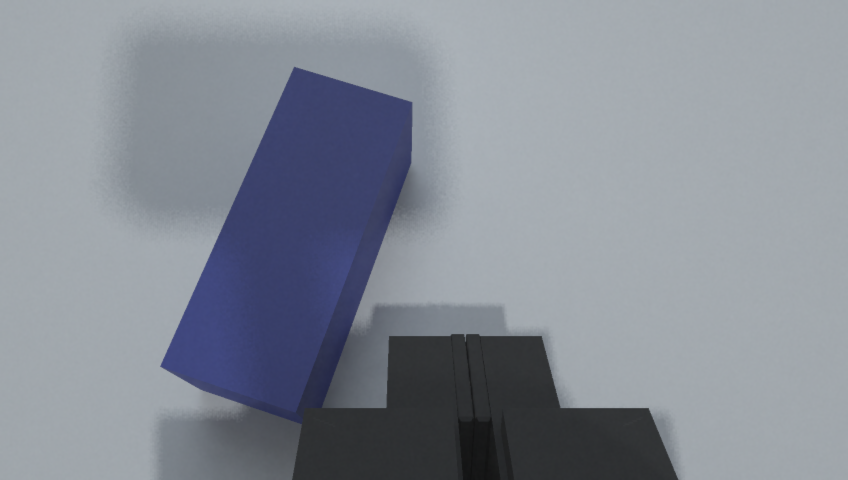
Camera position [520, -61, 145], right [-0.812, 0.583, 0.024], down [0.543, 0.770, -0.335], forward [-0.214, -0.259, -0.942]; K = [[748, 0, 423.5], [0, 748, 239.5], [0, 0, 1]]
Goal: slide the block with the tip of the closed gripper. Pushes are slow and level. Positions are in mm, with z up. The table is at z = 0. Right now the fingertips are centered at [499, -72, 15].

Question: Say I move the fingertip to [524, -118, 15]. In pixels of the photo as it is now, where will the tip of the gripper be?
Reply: [206, 251]

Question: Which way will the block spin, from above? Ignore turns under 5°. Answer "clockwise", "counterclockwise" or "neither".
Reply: clockwise

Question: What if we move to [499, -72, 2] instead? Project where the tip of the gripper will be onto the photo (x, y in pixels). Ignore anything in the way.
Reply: [458, 387]

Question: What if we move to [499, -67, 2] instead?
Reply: [475, 411]

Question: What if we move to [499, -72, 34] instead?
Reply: [473, 357]

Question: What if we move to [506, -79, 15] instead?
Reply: [411, 366]
